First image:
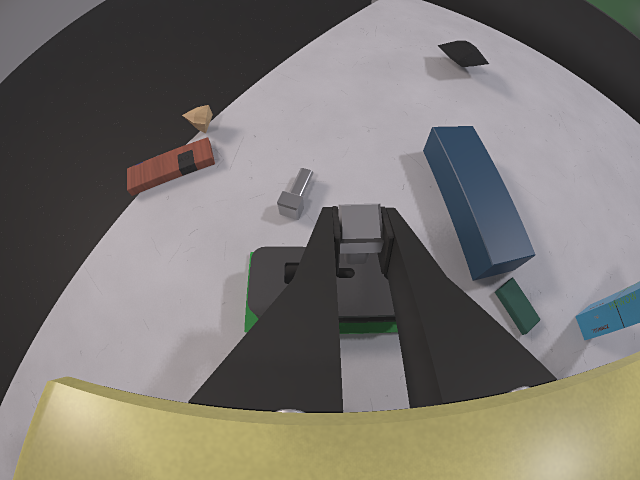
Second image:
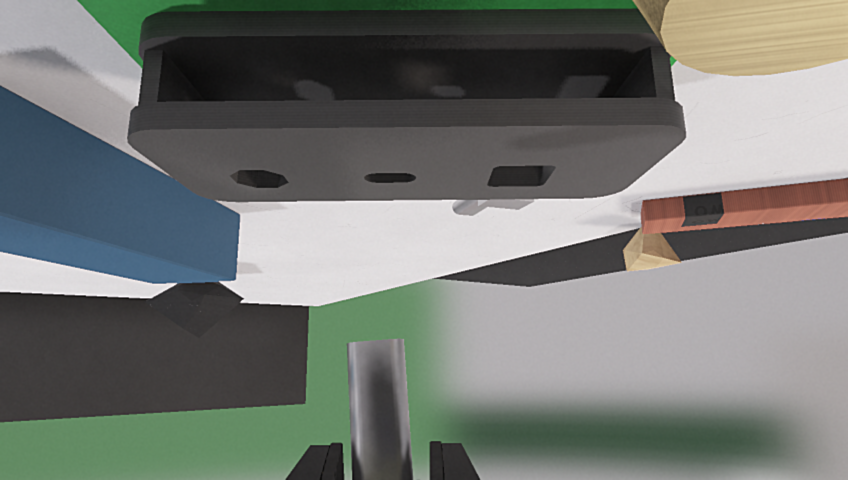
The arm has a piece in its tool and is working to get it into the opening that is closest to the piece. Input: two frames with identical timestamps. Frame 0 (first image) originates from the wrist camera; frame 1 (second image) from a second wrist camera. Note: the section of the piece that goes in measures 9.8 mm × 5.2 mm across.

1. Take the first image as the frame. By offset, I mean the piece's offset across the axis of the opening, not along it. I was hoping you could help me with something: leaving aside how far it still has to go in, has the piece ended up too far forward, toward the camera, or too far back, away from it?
forward
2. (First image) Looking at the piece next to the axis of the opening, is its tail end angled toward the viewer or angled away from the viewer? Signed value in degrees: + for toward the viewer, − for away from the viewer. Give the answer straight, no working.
3
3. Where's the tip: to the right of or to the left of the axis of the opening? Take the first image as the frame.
Right
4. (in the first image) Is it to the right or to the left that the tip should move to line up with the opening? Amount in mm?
Left, 3 mm
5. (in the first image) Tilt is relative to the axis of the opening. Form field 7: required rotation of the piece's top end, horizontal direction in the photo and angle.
Right, 3°
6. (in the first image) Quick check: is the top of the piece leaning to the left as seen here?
Yes.
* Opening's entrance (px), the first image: (345, 272)
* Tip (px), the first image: (356, 258)
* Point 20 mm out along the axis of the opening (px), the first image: (348, 258)
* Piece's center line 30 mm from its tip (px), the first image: (360, 227)
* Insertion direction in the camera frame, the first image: [0.00, 0.43, 0.90]
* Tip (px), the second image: (375, 341)
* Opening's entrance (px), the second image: (390, 178)
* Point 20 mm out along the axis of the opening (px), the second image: (389, 280)
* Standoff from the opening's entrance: 31 mm
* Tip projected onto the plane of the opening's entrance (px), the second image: (376, 169)
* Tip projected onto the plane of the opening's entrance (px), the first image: (349, 281)
